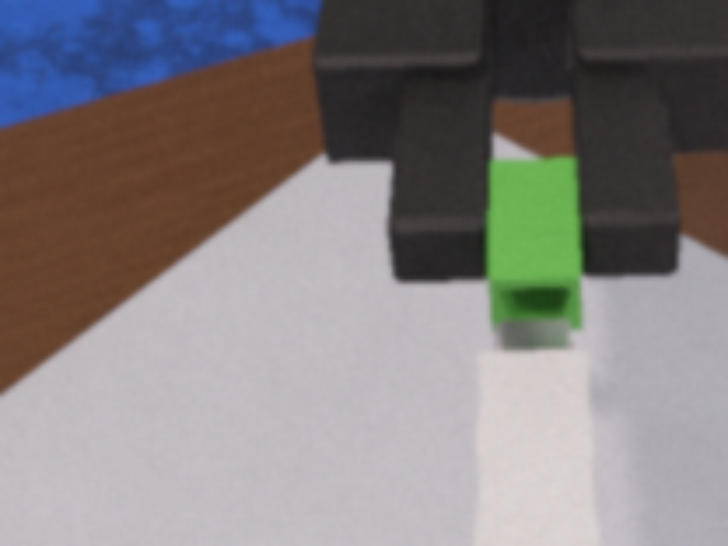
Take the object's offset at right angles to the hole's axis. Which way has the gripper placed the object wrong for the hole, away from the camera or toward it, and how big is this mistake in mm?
Toward the camera, 15.1 mm.

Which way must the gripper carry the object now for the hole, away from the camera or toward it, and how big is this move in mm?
Away from the camera, 15.1 mm.

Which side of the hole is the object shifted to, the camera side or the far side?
The camera side, 15.1 mm.
